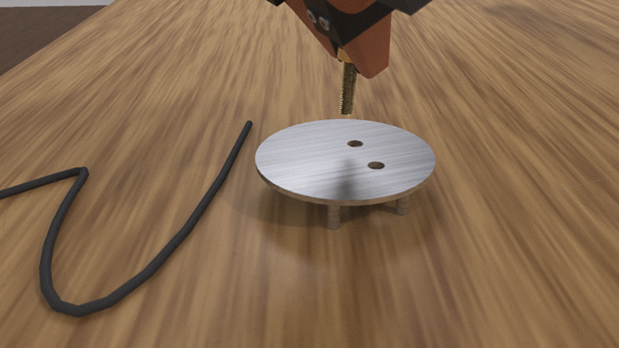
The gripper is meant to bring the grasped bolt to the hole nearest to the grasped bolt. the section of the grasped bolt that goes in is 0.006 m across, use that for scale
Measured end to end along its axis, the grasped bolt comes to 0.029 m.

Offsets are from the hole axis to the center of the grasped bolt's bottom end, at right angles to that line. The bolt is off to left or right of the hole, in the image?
Left
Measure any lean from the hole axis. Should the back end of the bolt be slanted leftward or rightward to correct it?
It should be slanted leftward.
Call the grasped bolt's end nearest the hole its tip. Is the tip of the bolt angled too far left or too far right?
Too far left
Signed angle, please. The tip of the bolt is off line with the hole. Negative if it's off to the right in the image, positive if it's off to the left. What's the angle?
5°
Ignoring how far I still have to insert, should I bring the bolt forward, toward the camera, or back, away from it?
I should bring it back.
